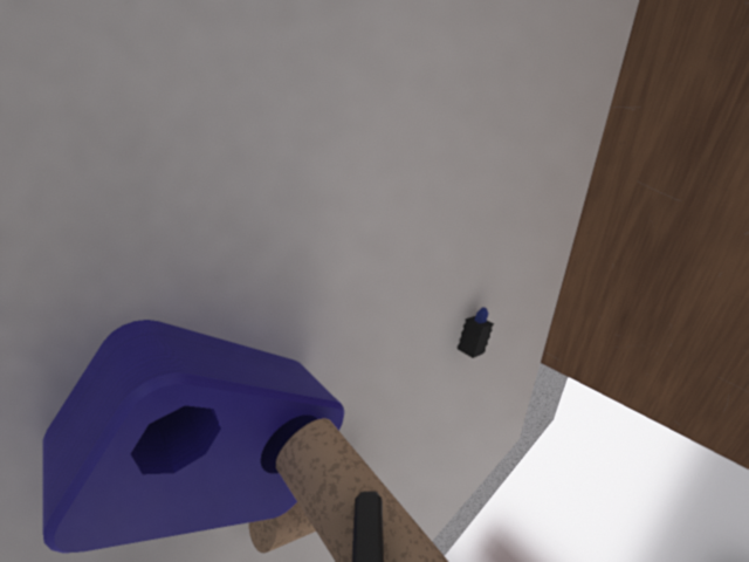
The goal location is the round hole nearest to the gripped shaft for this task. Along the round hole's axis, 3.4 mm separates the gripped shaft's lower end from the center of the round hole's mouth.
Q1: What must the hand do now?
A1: Tilt the gripped shaft's tail end 8.0° towards the camera, pivoting on its leading end. Move the gripped shaft 3.0 mm left and 1.1 mm towards the camera. Then guide it straight in.
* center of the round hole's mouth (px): (292, 444)
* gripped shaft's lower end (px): (305, 445)
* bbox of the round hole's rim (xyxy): [260, 414, 320, 473]
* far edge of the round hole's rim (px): (303, 458)
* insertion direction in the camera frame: [-0.65, -0.34, 0.67]
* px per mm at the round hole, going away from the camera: 1.8
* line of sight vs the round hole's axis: 54.4°
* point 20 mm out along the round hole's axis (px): (325, 489)
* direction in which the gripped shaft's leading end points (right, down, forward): [-0.66, -0.46, 0.59]
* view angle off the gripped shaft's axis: 63.9°
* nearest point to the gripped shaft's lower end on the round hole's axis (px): (297, 451)
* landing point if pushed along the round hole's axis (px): (300, 438)
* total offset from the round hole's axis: 3.2 mm
